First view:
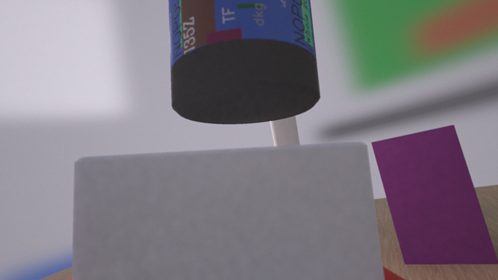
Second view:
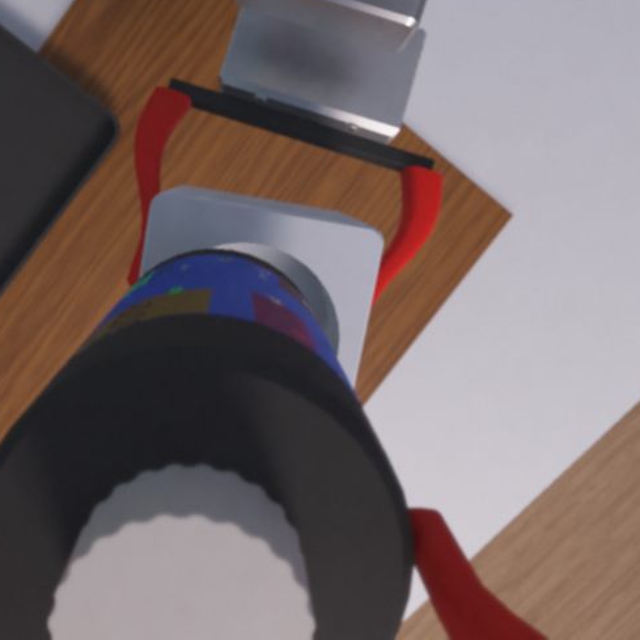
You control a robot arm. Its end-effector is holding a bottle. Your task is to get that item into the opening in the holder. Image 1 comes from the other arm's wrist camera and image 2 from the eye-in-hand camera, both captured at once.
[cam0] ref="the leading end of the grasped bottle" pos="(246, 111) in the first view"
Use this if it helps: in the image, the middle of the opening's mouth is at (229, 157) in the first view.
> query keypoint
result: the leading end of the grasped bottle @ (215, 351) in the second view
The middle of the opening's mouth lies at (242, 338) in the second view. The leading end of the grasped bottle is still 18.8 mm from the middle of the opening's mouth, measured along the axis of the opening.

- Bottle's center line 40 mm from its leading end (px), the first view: (240, 21)
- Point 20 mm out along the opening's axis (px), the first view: (226, 109)
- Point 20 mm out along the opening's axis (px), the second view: (243, 357)
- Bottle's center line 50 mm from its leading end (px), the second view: (207, 419)
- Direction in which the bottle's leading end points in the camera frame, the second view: [0.00, -0.15, 0.99]
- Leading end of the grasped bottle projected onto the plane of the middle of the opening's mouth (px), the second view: (217, 334)
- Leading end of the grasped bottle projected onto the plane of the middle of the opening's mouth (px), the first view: (249, 156)

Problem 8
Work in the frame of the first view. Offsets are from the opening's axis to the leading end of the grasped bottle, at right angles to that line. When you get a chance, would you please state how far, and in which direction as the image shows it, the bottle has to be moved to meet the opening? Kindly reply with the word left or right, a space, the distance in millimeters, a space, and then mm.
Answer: left 8.1 mm

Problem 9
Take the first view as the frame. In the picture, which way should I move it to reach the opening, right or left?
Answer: left

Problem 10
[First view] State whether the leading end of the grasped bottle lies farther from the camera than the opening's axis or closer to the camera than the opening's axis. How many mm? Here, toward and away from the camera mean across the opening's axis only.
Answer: Farther, 0.7 mm
